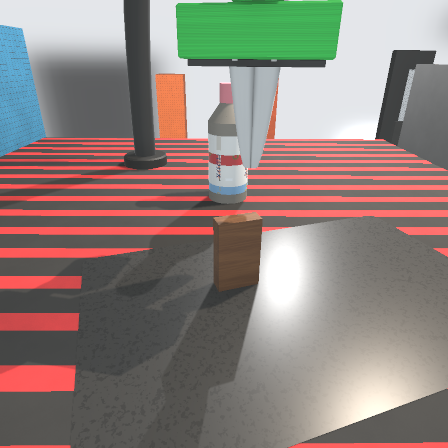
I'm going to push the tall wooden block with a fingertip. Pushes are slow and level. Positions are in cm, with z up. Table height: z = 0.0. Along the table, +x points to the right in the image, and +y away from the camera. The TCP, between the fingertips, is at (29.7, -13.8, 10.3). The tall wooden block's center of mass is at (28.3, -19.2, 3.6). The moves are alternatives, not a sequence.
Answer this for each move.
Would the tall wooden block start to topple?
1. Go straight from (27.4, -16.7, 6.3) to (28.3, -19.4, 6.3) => Yes.
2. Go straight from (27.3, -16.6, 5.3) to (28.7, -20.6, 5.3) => Yes.
